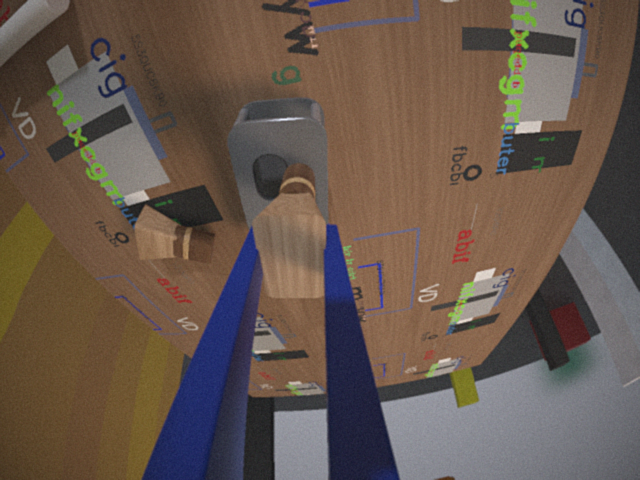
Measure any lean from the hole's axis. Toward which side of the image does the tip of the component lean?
Right
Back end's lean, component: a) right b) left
b
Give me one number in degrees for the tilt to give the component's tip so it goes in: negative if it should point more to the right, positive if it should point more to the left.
+3°
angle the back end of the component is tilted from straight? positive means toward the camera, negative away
+8°
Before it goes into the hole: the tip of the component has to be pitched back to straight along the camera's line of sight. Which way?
Toward the lens
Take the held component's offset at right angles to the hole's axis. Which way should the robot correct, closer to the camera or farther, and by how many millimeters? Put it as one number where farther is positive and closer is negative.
-2 mm
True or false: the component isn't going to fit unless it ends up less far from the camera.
True
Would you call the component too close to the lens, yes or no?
No
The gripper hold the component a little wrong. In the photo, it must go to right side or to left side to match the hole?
Left side
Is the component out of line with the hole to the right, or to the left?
right
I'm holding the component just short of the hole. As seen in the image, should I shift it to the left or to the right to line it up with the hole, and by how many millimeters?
To the left, 16 mm
